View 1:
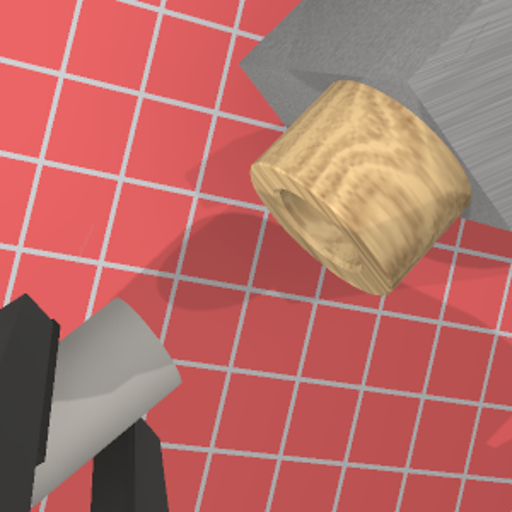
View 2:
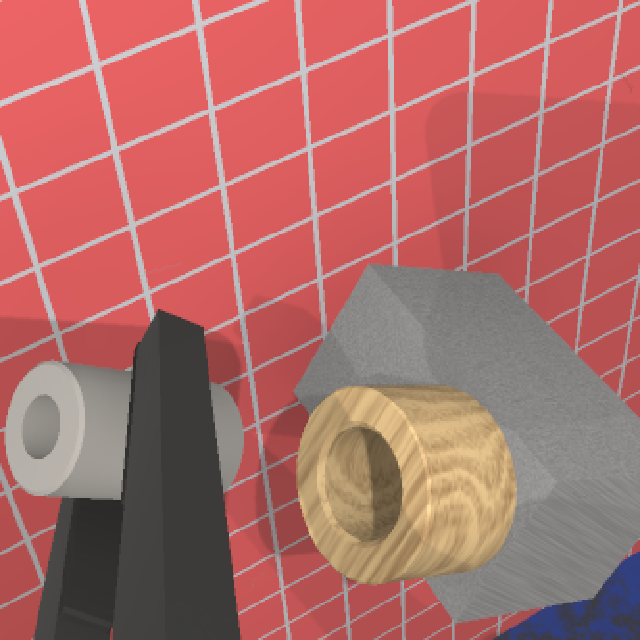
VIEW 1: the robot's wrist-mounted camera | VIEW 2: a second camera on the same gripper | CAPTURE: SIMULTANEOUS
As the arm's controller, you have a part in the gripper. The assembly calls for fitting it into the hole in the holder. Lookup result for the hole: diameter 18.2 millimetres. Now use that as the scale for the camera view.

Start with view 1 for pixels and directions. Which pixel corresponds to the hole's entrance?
[316, 230]
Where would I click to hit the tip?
[147, 340]
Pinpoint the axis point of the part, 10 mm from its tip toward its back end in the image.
[100, 378]
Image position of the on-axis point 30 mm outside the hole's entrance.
[196, 358]
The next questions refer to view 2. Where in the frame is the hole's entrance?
[357, 483]
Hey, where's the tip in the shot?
[202, 441]
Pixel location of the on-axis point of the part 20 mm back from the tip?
[100, 432]
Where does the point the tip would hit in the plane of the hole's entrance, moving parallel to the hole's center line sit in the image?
[360, 434]
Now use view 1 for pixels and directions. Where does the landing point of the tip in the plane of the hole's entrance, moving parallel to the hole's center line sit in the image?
[282, 199]
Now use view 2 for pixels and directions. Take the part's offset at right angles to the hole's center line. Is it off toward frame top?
Yes
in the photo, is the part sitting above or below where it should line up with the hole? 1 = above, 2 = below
1
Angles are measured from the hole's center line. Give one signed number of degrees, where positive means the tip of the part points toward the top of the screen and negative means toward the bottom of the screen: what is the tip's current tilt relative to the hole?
-5
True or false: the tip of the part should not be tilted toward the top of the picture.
False
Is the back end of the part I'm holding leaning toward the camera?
Yes.
